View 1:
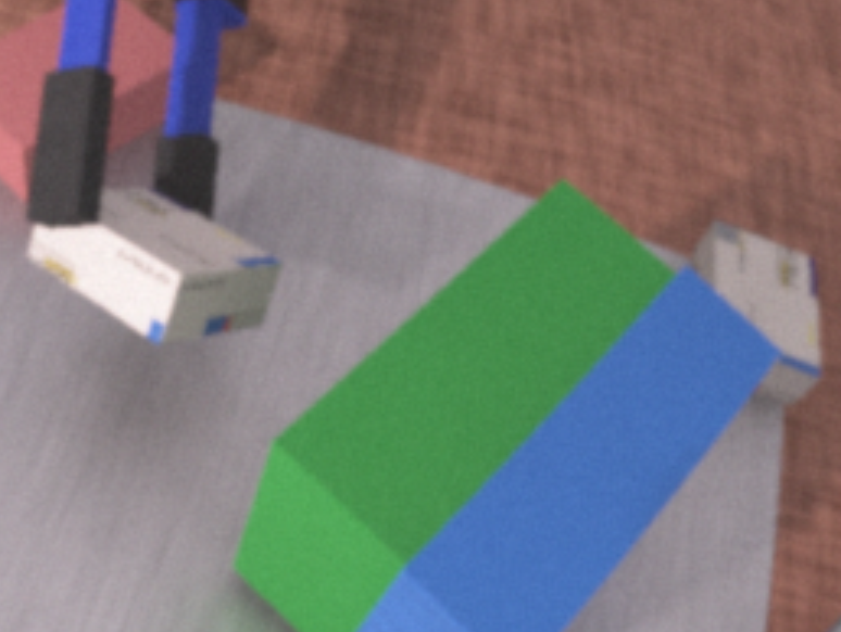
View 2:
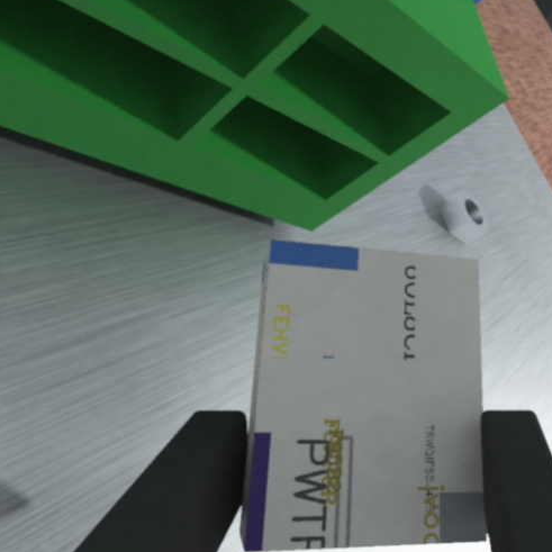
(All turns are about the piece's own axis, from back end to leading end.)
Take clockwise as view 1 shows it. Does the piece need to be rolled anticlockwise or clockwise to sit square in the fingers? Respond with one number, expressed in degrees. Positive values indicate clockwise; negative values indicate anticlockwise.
20
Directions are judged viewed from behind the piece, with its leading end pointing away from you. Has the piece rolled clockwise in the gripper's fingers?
yes
